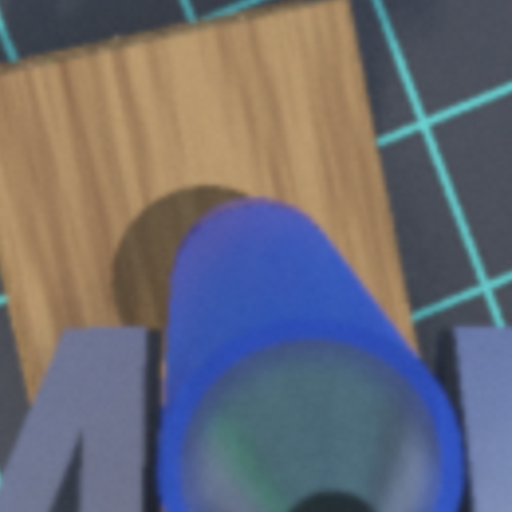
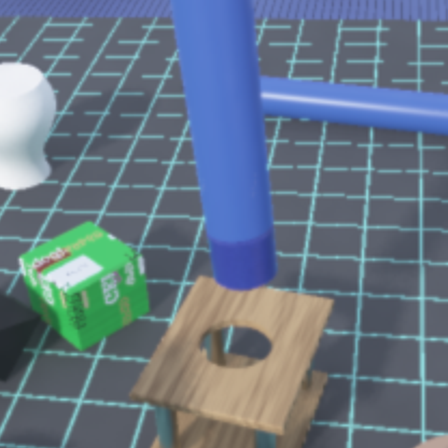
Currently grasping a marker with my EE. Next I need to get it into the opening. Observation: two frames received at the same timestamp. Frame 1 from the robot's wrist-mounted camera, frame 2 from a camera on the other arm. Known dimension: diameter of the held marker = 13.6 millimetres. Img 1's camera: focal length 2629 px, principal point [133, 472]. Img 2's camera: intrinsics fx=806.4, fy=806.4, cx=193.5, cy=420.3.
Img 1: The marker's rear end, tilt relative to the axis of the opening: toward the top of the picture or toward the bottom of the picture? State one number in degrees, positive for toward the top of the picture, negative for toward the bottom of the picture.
1
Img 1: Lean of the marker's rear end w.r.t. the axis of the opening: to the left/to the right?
left
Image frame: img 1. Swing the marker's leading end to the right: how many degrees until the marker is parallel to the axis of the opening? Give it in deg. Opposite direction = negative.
-6
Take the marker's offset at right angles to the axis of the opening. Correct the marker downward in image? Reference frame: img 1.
Yes
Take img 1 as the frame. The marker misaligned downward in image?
No
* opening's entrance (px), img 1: [205, 280]
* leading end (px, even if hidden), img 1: [254, 279]
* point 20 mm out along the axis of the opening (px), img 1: [235, 303]
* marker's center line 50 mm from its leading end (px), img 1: [274, 347]
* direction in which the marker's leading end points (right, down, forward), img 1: [0.02, -0.16, 0.99]
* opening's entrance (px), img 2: [236, 343]
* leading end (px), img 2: [245, 275]
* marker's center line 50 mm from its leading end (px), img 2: [214, 25]
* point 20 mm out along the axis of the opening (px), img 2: [234, 271]
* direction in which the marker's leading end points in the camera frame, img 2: [0.15, 0.72, 0.67]
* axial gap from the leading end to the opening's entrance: 18.4 mm
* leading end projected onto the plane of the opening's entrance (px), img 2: [246, 341]
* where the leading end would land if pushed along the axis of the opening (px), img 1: [226, 260]
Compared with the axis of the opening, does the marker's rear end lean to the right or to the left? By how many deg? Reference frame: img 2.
left, 5°
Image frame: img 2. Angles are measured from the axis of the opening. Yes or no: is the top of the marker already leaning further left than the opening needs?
yes
